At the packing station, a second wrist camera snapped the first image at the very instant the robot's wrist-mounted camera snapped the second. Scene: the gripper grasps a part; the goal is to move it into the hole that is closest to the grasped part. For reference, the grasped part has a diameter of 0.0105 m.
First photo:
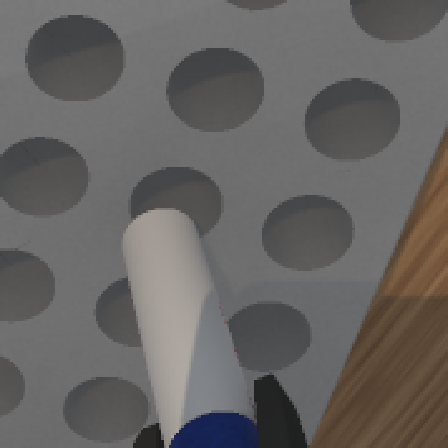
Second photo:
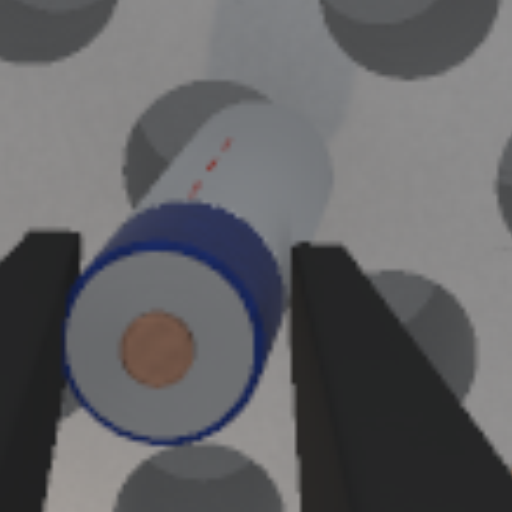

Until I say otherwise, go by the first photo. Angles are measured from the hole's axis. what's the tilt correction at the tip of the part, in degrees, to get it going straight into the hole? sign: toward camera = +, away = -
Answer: +2°
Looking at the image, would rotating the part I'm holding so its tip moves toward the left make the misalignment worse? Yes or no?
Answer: Yes
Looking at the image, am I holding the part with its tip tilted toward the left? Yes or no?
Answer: Yes
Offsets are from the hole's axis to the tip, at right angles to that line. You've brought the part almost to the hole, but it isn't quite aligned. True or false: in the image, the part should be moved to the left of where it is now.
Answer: False
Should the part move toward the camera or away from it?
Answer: toward
